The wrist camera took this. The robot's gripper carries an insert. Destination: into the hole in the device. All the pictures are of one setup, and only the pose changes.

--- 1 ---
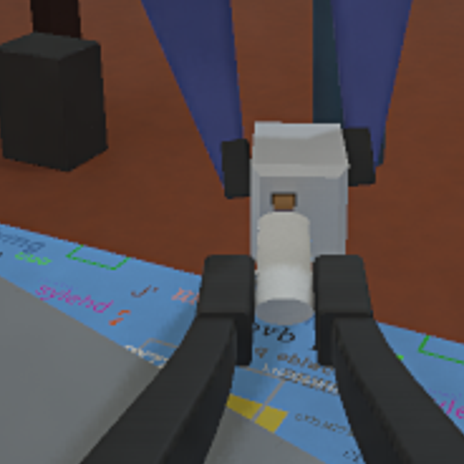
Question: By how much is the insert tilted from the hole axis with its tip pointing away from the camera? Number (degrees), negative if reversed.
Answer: 0
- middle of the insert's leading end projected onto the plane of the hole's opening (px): [283, 199]

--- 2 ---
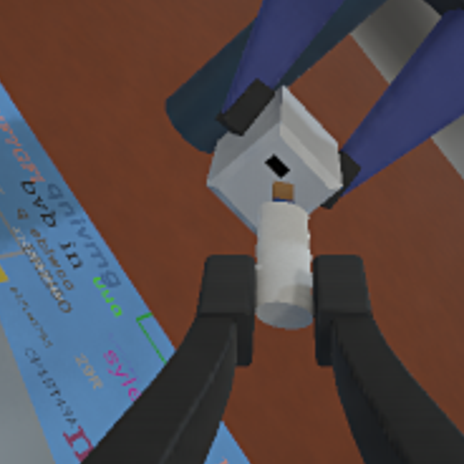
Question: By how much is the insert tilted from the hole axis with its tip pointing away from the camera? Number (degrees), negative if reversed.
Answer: -4
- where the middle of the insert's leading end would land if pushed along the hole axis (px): [283, 170]
